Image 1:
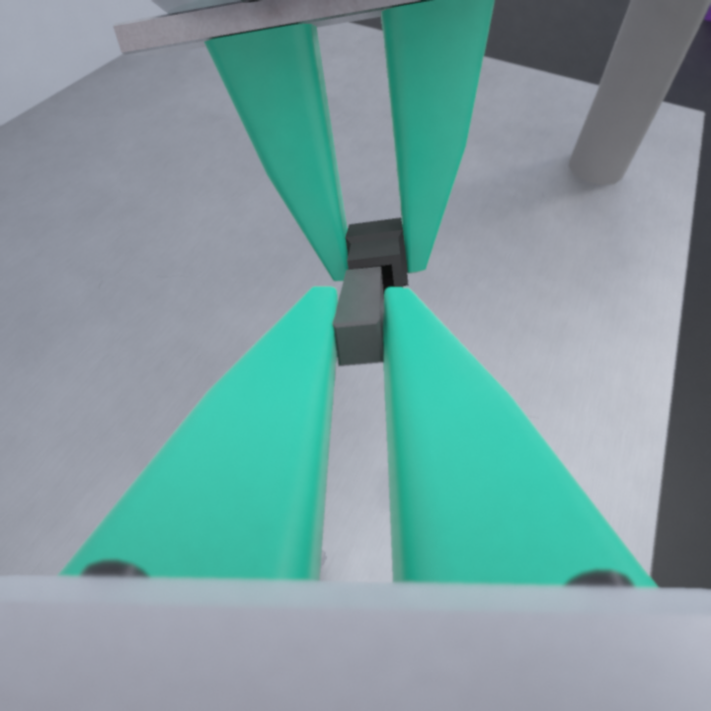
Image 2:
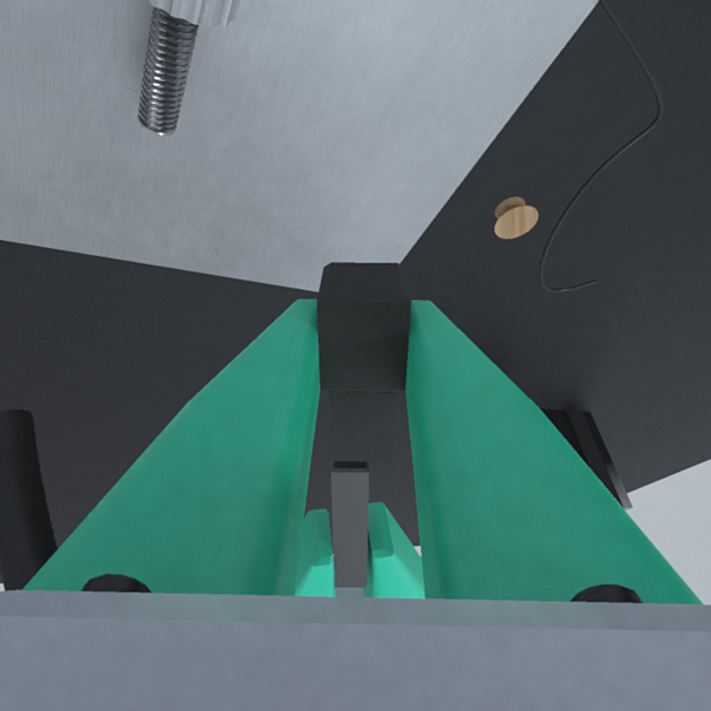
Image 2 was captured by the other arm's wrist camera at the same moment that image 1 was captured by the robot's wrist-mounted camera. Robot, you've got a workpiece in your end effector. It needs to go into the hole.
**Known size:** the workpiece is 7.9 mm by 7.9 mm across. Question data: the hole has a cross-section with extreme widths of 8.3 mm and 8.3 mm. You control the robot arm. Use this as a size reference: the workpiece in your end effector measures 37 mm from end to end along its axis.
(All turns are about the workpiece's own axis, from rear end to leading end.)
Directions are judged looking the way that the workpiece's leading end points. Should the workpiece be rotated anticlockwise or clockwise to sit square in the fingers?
clockwise
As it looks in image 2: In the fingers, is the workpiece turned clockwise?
yes
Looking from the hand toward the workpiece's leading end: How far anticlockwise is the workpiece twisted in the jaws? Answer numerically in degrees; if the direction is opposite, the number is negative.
7
